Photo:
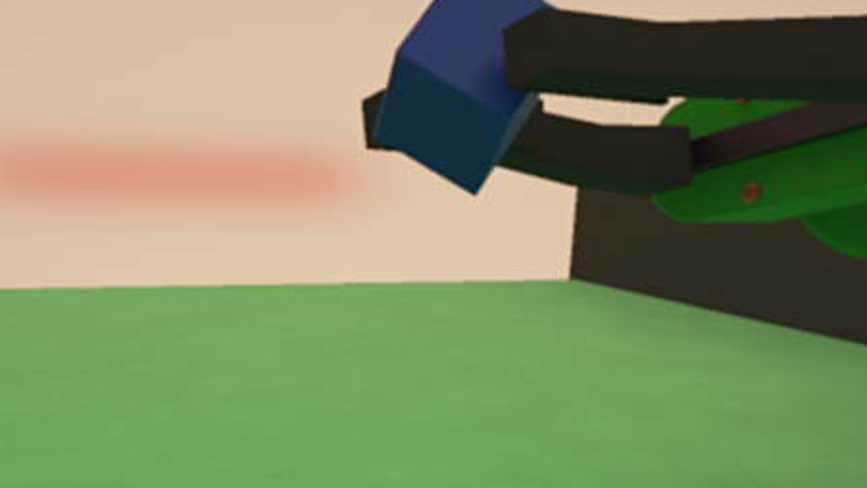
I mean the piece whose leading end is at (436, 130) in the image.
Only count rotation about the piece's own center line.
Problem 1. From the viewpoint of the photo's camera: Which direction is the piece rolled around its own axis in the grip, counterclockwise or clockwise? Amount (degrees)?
32° counterclockwise

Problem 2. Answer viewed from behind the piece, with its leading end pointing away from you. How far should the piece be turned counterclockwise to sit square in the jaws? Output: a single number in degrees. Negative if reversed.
32

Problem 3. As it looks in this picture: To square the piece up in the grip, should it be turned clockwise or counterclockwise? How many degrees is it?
32° clockwise

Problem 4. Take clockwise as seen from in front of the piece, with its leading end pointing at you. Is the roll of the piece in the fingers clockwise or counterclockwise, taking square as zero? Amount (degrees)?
32° counterclockwise
